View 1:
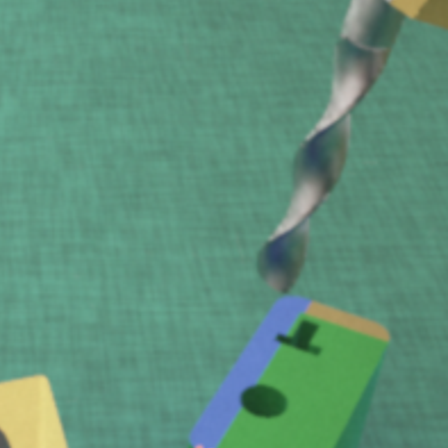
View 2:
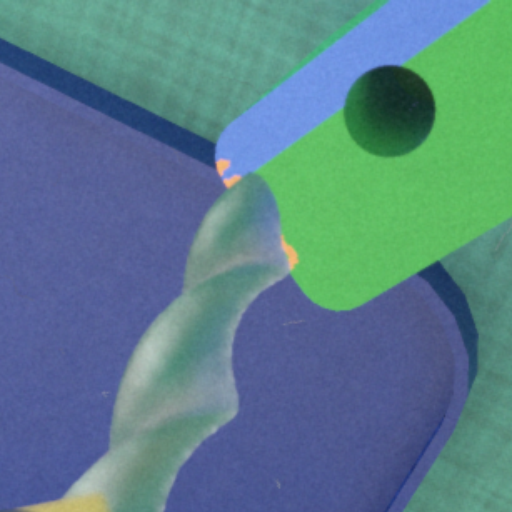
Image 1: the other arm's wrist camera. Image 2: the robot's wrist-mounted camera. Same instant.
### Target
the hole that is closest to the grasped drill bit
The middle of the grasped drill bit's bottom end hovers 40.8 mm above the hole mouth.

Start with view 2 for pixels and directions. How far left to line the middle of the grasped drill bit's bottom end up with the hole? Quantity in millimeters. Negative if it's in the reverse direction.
-5

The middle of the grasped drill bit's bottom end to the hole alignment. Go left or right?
right

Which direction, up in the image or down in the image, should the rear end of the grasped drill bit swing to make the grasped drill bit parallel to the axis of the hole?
up

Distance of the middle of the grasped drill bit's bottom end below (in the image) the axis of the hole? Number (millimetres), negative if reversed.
1

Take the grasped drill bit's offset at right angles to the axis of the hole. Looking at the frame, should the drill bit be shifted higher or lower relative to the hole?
Higher
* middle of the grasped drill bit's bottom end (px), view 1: (272, 279)
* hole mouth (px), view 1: (263, 401)
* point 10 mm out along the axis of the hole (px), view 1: (269, 372)
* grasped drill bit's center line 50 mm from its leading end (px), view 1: (346, 90)
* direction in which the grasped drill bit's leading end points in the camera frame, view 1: [-0.16, 0.73, 0.67]
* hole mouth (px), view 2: (388, 112)
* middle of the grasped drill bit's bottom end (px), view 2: (258, 217)
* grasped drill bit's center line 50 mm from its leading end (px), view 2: (140, 482)
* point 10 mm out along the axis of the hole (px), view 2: (370, 134)
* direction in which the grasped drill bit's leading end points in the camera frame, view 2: [0.30, -0.60, 0.75]
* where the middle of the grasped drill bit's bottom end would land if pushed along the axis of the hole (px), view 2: (353, 112)
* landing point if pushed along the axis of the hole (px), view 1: (247, 406)
